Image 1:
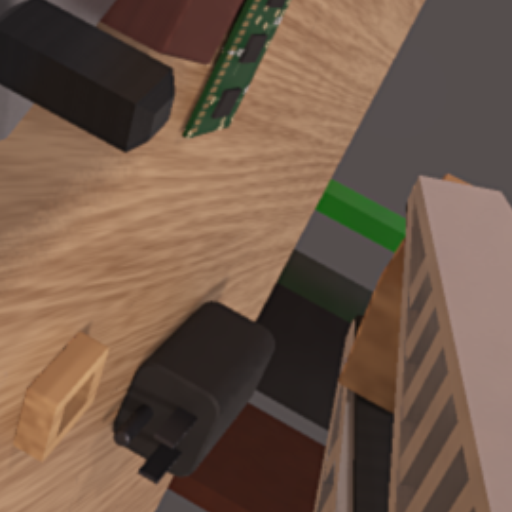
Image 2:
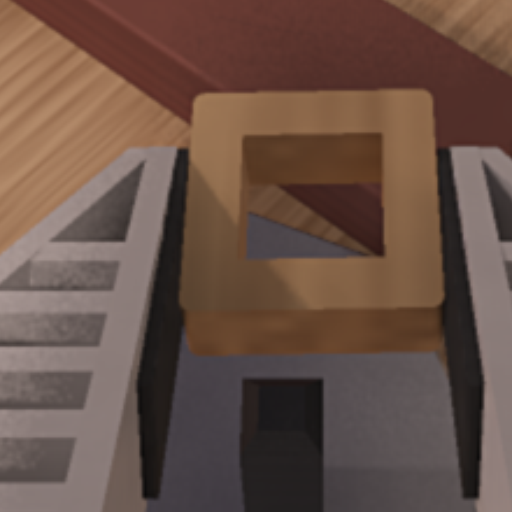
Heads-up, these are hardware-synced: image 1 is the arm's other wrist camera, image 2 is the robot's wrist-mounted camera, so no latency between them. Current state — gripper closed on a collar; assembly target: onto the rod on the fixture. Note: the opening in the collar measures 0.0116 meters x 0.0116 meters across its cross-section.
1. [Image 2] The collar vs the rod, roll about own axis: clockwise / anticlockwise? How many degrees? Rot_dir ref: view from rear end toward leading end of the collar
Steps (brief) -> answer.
Across its leading end, its midline runs from (195, 245) to (435, 241)
Matched to the rod, that would run from (195, 245) to (435, 241)
So it's rolled about 0°
Answer: 0 degrees

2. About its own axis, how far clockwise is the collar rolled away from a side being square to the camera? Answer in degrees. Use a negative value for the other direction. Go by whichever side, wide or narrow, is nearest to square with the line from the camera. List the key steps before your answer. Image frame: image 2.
Across its leading end, its midline runs from (195, 245) to (435, 241)
Square to the camera, that would run from (195, 252) to (435, 234)
So it's rolled about 4° clockwise
Answer: 4

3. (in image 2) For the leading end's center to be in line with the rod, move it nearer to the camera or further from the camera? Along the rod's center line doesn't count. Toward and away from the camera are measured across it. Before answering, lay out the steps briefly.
Image 2: leading end at (315, 243), rod at (281, 408)
Image 1: leading end at (392, 276), rod at (162, 117)
Let g be the gap along the axis, d the offset away from image 2's camera, and s the offset to the right in image 2
s ≈ 3.5 mm
In image 2 it looks 12.9 mm out along the axis: 0.43 g + 0.9 d - 0.02 s = 12.9
In image 1 it looks 32.5 mm out along the axis: 0.96 g + 0.18 d + 0.2 s = 32.5
Solving: g = 33.4 mm, d = -1.6 mm
Answer: Further

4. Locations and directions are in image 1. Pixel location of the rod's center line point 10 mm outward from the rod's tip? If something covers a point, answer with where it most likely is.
(233, 156)

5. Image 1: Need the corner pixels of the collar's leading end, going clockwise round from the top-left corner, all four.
(448, 169), (403, 277), (335, 385), (379, 275)

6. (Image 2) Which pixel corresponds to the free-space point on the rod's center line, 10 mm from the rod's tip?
(279, 360)

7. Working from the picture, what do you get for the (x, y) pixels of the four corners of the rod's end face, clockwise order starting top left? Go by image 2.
(258, 386), (305, 386), (304, 430), (257, 430)

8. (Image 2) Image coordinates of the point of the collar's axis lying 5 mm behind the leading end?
(313, 211)

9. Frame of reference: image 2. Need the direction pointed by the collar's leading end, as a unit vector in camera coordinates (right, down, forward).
[0.03, 0.69, 0.72]

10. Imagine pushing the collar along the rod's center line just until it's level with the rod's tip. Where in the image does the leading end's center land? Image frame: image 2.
(317, 422)

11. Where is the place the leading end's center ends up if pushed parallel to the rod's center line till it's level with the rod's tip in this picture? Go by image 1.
(150, 144)
